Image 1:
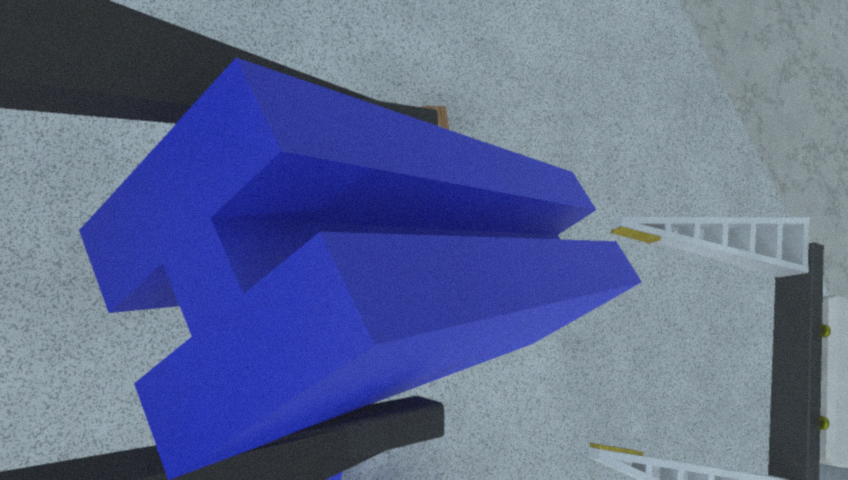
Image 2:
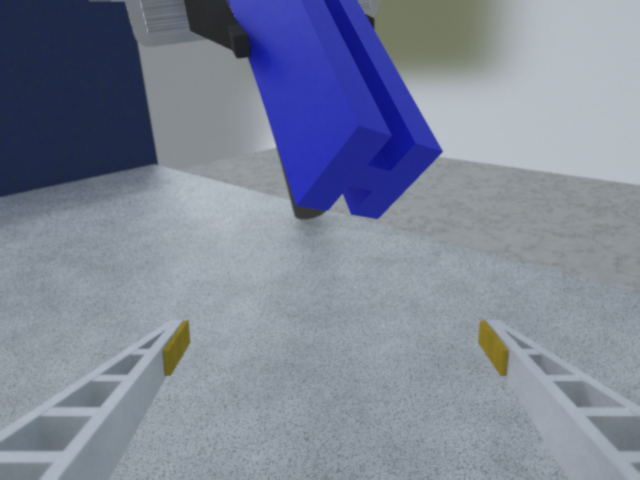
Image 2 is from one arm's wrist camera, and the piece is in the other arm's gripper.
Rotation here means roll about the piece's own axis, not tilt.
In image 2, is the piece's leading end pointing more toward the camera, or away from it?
Toward
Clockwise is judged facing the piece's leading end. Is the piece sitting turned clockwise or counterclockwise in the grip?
Clockwise
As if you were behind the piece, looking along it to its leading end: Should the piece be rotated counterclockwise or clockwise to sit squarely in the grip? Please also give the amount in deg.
Clockwise, 30 degrees
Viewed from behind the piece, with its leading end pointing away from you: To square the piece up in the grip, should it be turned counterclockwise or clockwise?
Clockwise
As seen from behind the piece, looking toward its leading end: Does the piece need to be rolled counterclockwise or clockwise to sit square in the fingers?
Clockwise
